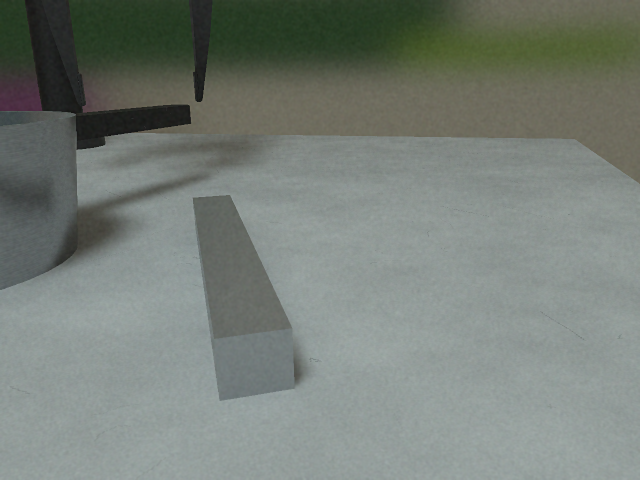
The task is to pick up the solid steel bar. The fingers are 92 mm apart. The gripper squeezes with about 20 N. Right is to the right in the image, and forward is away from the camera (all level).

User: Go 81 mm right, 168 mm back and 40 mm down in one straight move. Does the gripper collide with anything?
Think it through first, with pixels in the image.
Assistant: Path of the gripper's tip: [142, 103] to [196, 186]
Height above the table: 62 mm to 21 mm
After 112 mm, a finger hits the pan at [92, 111].
Answer: Yes.
